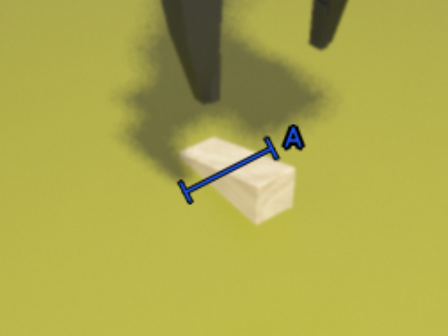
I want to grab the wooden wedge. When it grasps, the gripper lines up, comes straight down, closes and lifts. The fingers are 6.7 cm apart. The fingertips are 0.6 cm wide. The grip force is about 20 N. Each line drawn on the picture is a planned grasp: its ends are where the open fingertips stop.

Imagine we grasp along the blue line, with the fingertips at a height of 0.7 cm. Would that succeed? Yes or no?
Yes
